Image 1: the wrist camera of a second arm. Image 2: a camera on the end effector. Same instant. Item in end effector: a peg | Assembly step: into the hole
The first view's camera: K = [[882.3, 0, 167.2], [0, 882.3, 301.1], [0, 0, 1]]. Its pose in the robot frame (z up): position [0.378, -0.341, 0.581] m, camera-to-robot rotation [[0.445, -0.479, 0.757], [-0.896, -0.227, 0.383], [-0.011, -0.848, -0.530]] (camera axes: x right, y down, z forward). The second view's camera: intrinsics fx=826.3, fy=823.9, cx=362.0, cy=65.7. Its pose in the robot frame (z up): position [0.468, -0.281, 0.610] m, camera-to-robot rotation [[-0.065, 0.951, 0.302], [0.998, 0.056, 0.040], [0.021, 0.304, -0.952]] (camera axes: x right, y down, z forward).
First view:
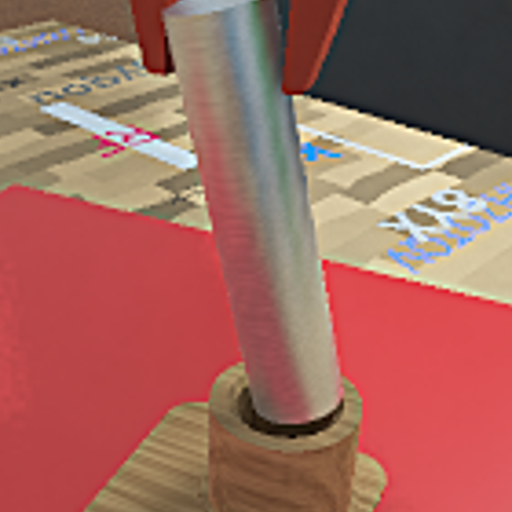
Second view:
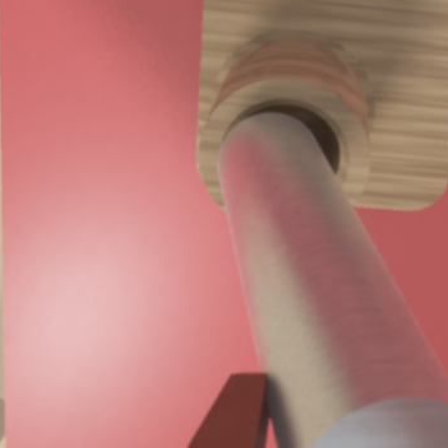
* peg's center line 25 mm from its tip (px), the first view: [279, 307]
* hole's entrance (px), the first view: [285, 400]
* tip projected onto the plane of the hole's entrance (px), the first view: [296, 405]

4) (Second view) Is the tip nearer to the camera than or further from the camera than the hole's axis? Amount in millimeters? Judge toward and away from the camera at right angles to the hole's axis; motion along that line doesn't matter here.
0 mm
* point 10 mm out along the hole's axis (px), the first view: [287, 366]
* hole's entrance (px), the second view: [284, 159]
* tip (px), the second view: [268, 161]
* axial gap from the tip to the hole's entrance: 3 mm

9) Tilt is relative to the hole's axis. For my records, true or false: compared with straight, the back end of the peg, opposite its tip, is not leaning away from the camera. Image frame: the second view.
True

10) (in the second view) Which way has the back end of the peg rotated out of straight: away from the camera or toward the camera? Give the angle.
Toward the camera, 5°
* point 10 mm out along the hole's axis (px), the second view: [281, 179]
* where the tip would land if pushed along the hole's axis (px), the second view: [269, 155]
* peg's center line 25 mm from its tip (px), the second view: [287, 211]

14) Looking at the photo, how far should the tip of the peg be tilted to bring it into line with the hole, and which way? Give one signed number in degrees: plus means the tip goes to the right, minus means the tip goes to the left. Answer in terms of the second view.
12°
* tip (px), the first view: [297, 395]
